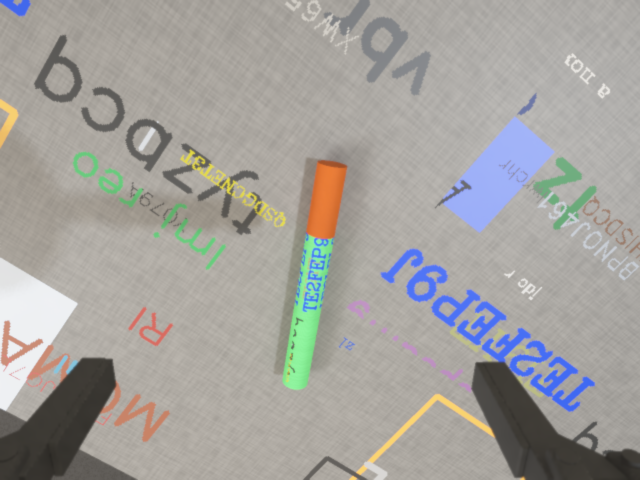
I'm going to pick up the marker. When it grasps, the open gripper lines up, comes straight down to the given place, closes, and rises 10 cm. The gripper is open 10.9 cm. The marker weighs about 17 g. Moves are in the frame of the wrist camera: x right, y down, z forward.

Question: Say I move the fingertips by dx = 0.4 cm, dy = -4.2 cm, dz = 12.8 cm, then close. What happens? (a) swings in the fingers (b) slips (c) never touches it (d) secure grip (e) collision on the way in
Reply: d

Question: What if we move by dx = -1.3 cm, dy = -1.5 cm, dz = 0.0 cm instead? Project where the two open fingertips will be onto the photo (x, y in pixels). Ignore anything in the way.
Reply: (71, 321) and (429, 325)

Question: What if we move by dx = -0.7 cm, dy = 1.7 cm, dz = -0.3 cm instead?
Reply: (87, 431) and (452, 433)

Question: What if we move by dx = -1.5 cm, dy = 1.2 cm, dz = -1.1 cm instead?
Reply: (45, 425) and (431, 428)

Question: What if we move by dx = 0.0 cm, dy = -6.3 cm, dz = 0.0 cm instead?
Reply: (114, 162) and (472, 169)

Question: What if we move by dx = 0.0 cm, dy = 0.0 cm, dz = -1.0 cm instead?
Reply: (101, 380) and (483, 384)

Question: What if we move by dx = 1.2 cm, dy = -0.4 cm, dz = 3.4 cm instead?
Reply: (185, 336) and (476, 339)
